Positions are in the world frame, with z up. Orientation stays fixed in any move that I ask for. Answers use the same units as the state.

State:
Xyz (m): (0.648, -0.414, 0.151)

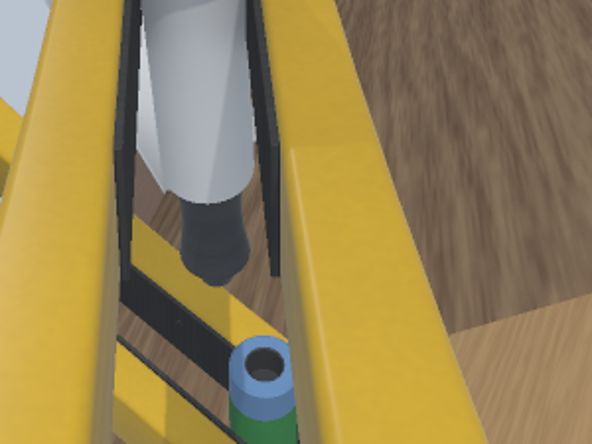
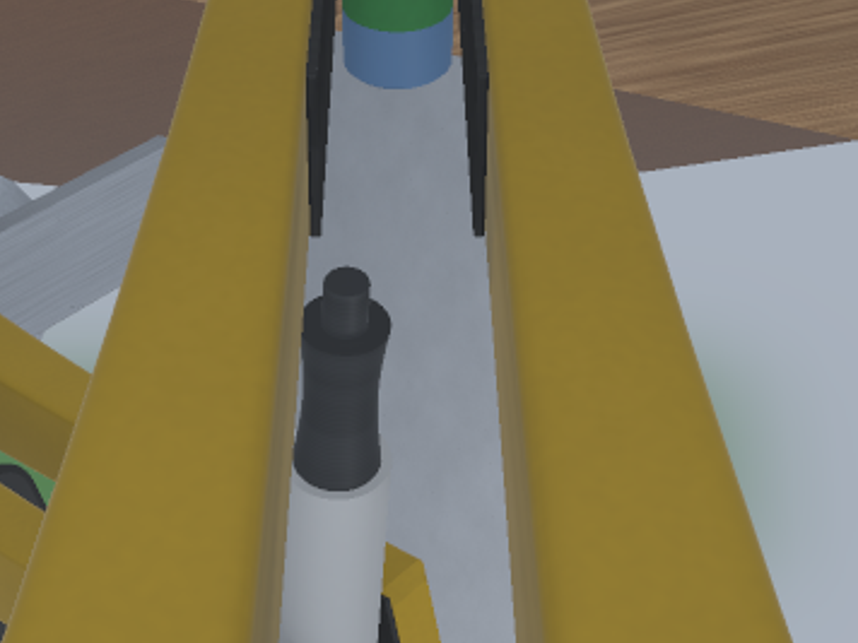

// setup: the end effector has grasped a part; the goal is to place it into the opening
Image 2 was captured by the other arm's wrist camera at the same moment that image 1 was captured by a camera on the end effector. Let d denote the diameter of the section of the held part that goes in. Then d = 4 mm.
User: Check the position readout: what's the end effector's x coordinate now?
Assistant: 0.648

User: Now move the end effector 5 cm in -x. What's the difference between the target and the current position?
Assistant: (-0.050, 0.000, 0.000)
